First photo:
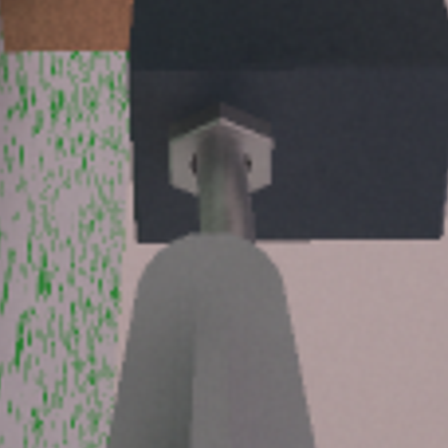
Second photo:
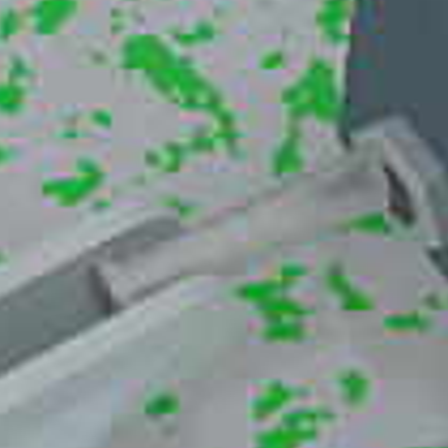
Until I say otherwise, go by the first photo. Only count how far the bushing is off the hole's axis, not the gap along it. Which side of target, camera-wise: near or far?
Near.
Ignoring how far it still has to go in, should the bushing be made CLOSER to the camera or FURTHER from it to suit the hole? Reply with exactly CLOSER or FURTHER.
FURTHER
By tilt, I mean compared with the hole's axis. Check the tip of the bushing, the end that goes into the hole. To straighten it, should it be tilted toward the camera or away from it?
Toward the camera
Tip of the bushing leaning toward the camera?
No
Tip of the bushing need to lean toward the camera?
Yes
